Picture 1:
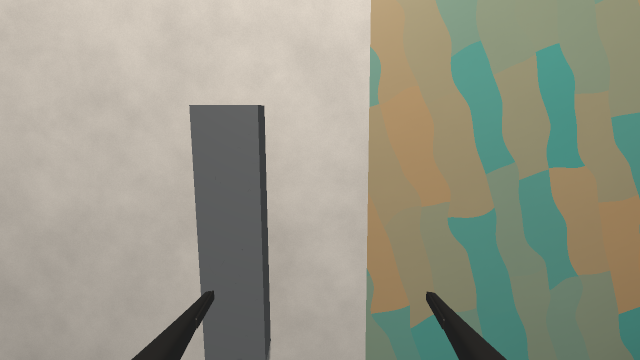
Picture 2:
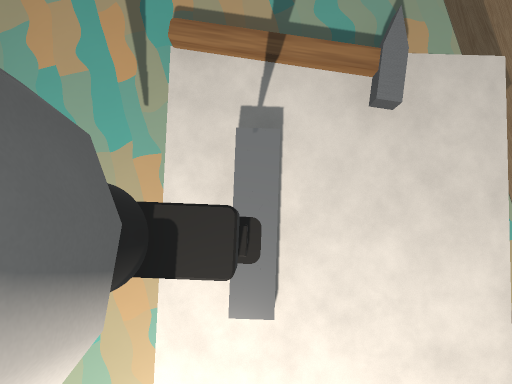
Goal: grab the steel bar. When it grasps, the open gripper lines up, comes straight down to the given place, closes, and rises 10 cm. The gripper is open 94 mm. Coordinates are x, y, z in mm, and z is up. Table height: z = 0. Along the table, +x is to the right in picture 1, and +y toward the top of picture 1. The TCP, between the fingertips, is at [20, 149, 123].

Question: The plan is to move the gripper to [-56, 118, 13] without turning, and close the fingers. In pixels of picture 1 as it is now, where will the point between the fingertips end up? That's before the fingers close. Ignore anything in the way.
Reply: [217, 263]

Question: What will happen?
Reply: It swings in the fingers, since they grip too far from its center of mass.

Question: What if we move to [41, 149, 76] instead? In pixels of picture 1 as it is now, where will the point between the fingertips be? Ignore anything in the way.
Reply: [355, 255]

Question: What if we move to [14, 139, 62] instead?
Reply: [310, 262]
